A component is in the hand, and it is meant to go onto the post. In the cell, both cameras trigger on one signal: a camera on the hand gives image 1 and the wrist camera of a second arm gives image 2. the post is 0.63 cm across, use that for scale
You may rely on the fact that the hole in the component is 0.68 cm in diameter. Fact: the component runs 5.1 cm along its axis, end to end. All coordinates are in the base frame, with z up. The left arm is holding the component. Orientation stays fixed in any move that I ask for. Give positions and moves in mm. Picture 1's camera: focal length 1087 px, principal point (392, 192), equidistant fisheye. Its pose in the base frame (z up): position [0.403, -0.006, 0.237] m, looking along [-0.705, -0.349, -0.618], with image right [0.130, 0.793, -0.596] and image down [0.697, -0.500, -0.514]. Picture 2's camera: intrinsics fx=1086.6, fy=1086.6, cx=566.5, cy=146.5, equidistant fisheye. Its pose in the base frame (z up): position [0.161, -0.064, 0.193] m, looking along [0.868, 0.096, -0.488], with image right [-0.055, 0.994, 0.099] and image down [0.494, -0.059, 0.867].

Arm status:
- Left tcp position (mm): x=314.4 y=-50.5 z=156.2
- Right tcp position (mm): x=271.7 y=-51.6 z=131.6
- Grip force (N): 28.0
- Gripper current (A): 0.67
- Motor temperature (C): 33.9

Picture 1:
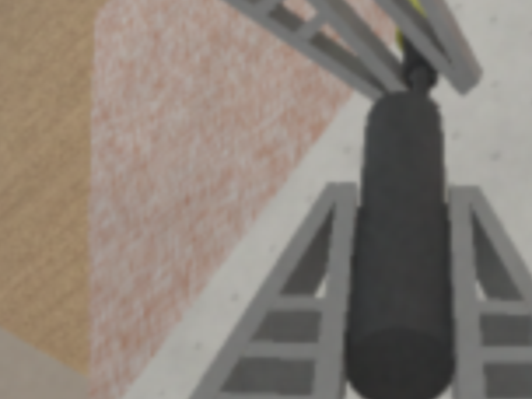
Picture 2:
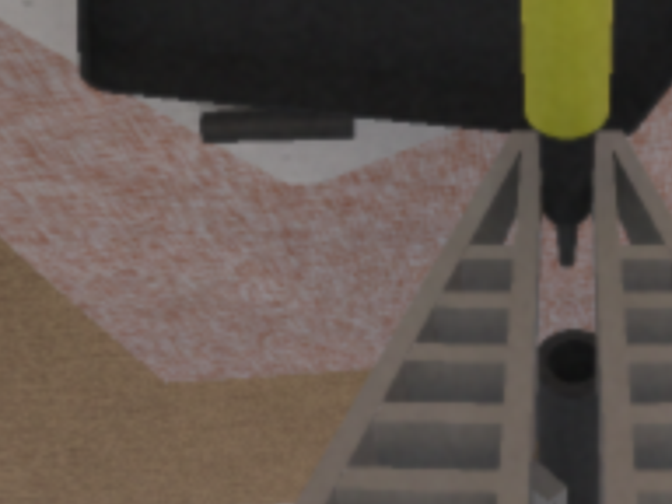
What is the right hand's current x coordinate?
271.7 mm
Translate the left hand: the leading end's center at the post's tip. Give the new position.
x=301.8 y=-51.3 z=147.7
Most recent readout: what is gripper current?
0.67 A
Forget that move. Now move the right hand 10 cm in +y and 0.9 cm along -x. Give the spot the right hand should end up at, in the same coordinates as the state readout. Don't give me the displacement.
x=262.7 y=48.4 z=131.6
